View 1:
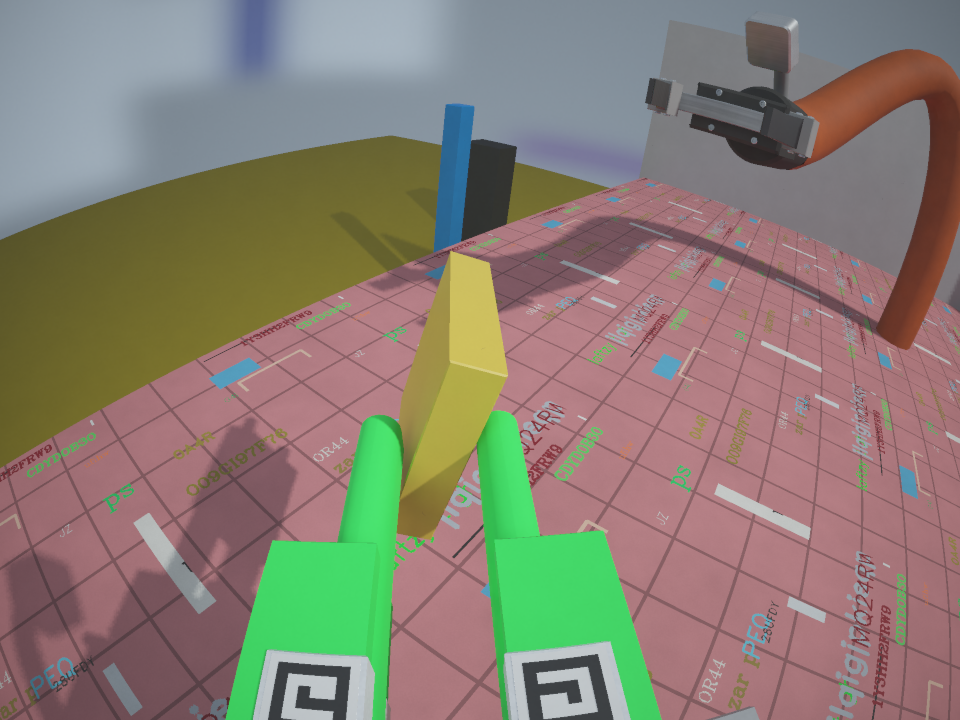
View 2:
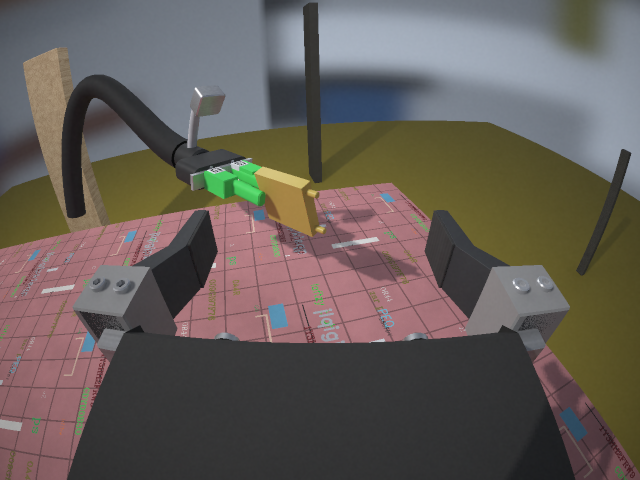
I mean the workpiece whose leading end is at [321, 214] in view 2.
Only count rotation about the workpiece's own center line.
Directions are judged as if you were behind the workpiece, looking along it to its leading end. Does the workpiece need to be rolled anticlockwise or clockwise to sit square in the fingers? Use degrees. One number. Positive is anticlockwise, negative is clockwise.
20
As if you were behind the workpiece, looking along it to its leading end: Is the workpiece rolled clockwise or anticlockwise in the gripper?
Clockwise
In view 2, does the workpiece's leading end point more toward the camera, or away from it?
Toward
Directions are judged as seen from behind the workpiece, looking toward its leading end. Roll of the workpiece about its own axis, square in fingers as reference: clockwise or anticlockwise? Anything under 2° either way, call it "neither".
Clockwise
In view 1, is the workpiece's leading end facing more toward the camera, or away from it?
Away
